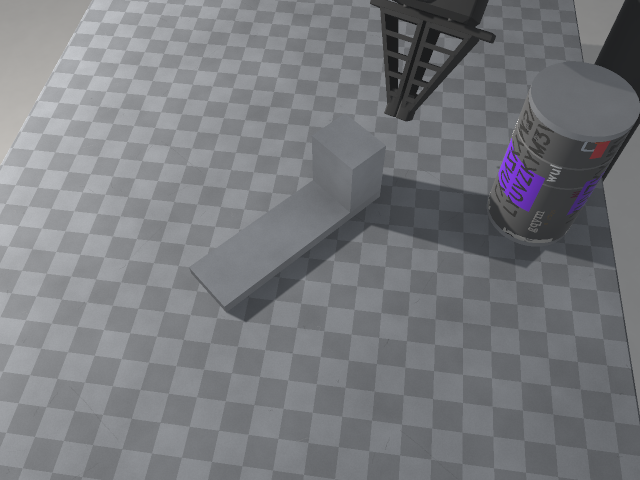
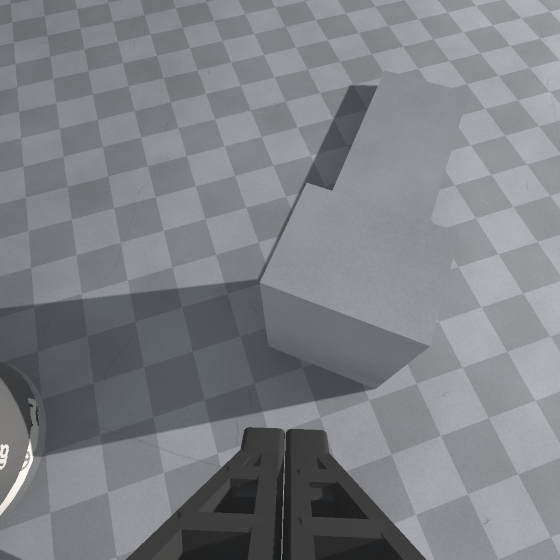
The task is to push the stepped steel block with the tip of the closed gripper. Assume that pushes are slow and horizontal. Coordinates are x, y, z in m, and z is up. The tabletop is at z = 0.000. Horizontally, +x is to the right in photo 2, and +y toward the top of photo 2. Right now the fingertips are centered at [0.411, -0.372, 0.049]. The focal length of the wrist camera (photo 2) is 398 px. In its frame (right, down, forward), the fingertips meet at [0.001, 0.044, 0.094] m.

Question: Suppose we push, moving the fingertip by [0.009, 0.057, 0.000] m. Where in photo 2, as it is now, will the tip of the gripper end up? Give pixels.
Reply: [314, 253]

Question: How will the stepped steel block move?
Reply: It slides, and turns clockwise by about 5° (seen from above).

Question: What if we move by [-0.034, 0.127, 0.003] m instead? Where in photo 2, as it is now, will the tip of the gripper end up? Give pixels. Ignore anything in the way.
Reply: [188, 78]

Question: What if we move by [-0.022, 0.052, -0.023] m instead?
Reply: [219, 297]

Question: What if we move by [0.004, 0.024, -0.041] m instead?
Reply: [296, 388]
